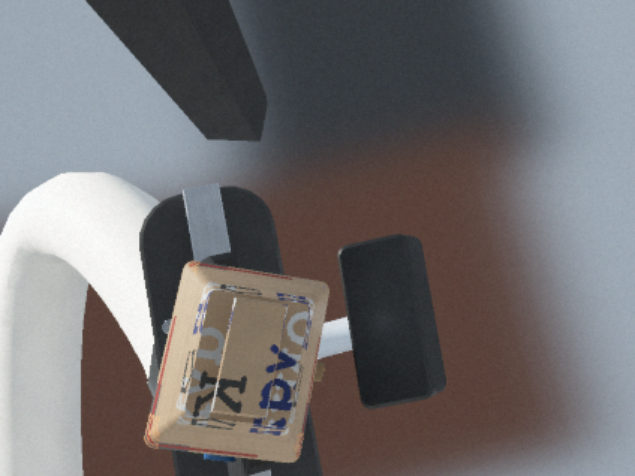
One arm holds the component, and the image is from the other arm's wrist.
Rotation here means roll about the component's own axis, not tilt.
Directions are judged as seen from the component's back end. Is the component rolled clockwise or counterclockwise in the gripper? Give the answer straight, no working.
Counterclockwise
